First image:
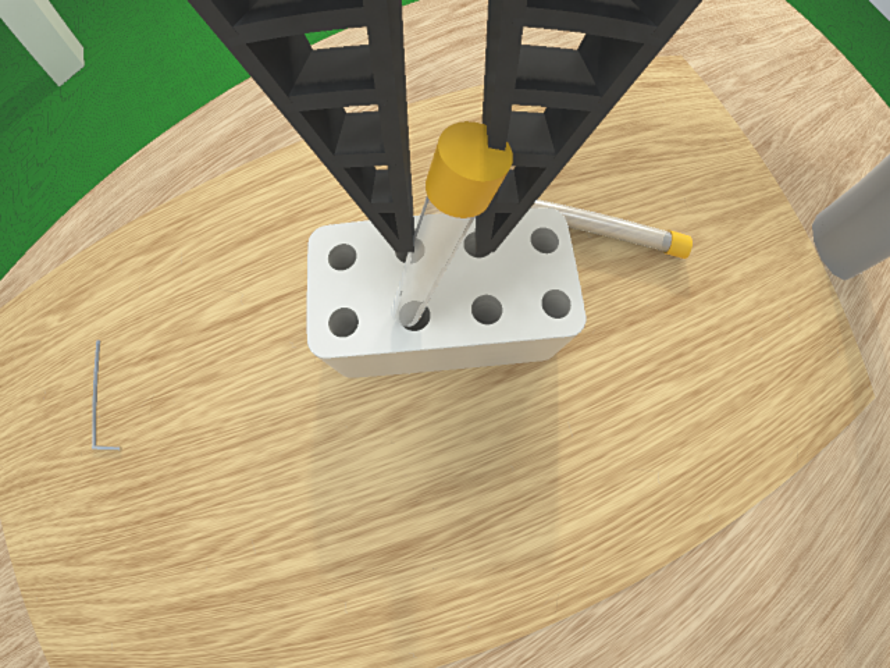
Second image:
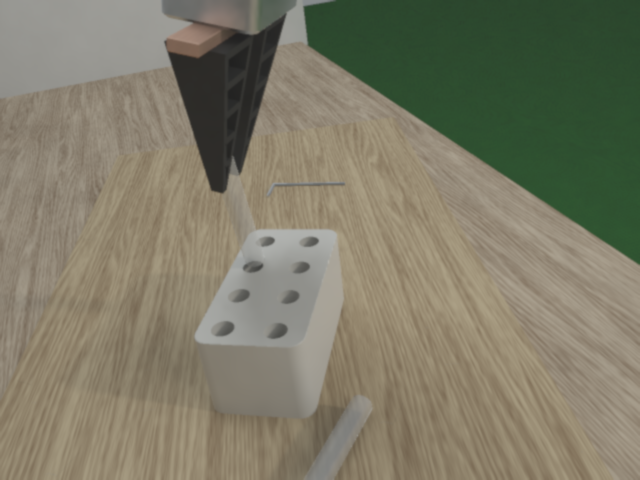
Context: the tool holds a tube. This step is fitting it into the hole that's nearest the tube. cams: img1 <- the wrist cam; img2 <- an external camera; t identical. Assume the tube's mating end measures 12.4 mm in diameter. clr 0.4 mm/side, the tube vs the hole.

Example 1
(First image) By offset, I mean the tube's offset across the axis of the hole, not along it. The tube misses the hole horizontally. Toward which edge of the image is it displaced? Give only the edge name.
left
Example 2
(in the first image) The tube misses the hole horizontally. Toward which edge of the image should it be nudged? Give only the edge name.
right
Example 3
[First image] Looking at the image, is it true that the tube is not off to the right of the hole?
Yes
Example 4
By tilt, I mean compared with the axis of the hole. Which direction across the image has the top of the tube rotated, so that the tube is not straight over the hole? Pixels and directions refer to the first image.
Right
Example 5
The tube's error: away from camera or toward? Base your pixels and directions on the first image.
Away from the camera.
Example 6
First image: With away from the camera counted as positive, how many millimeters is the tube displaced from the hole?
2 mm
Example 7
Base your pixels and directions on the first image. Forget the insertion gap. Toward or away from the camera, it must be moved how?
Toward the camera
